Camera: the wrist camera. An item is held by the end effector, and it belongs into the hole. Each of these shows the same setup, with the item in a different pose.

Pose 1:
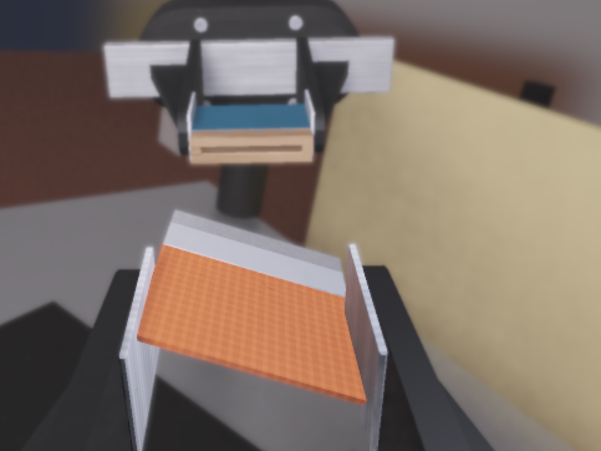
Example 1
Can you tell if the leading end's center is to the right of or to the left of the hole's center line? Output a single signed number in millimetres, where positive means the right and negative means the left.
0.5
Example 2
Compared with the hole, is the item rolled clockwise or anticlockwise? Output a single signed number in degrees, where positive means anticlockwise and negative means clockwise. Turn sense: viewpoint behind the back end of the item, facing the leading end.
-18
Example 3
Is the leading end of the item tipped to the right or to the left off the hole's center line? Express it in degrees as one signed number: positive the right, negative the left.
3
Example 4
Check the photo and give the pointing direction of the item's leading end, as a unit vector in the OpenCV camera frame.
[0.05, -0.35, 0.94]

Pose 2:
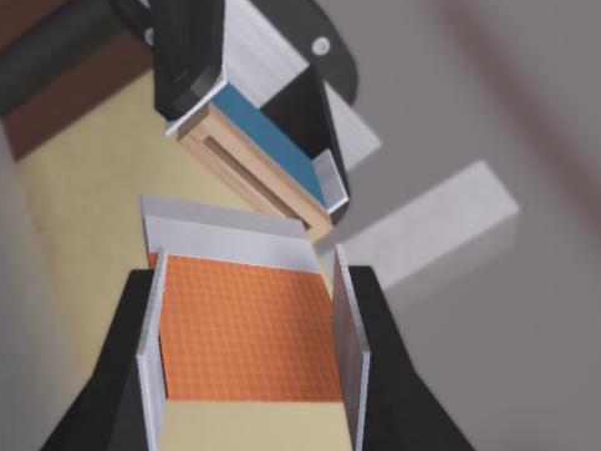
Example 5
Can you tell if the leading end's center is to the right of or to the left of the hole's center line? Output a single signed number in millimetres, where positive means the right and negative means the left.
-5.7
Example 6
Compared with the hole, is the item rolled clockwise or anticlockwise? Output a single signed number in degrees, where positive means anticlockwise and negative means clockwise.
23
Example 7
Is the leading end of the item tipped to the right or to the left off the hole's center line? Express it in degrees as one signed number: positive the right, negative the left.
-8
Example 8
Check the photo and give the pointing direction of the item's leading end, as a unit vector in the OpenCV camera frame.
[-0.22, -0.65, 0.73]

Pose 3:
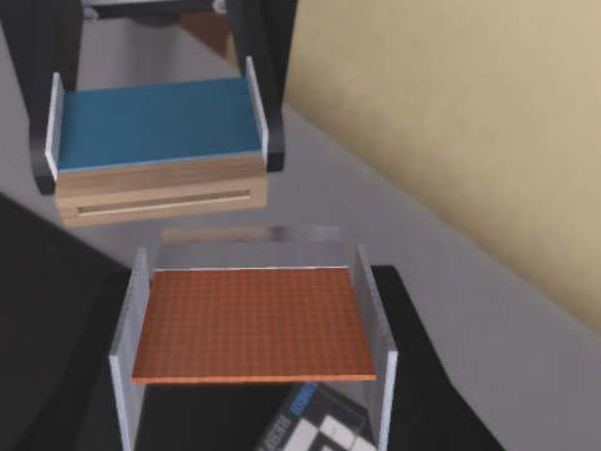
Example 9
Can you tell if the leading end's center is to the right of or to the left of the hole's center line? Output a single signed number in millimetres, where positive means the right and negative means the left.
12.3
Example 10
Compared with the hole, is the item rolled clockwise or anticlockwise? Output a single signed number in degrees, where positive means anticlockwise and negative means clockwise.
0
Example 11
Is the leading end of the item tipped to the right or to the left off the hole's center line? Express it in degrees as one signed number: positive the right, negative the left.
7
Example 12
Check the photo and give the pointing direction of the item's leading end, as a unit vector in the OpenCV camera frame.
[0.00, -0.42, 0.91]

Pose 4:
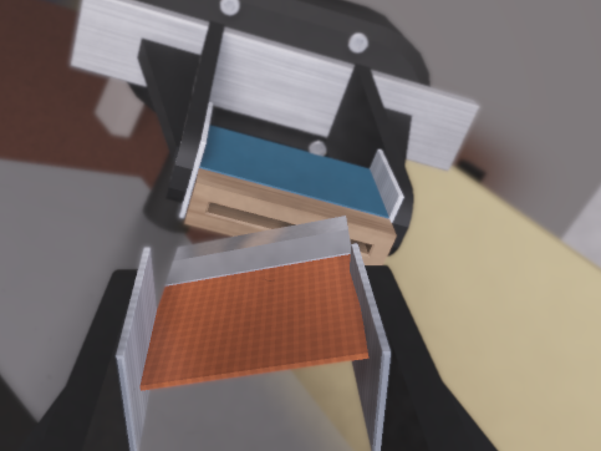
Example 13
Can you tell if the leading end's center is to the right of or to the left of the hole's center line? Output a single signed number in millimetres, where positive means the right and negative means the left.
-4.6
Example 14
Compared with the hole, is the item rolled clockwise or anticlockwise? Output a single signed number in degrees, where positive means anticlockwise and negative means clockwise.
31
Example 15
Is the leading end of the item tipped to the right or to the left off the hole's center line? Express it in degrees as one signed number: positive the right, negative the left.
4
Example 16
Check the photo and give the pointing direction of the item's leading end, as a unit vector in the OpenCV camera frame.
[0.09, -0.37, 0.92]

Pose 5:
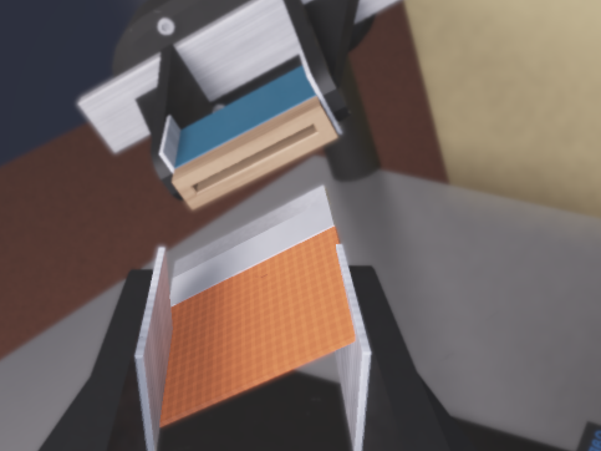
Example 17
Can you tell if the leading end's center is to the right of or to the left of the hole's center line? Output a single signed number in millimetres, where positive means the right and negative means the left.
-1.6
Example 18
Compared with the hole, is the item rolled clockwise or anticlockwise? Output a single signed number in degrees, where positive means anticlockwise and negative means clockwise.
2
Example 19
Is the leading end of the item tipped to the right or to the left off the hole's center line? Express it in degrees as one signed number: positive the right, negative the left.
1
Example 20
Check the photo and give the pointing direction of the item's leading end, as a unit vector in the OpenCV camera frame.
[-0.01, -0.46, 0.89]

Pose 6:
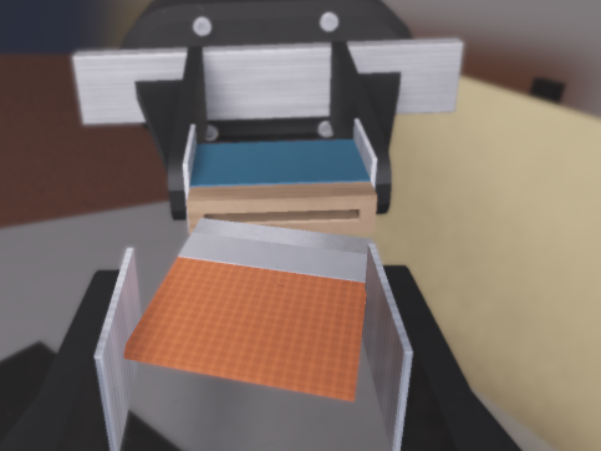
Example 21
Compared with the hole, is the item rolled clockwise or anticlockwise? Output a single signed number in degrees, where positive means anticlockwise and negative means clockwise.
-1
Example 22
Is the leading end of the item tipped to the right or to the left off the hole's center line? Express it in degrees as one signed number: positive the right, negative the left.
14
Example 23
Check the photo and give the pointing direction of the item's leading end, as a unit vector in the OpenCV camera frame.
[0.26, -0.42, 0.87]
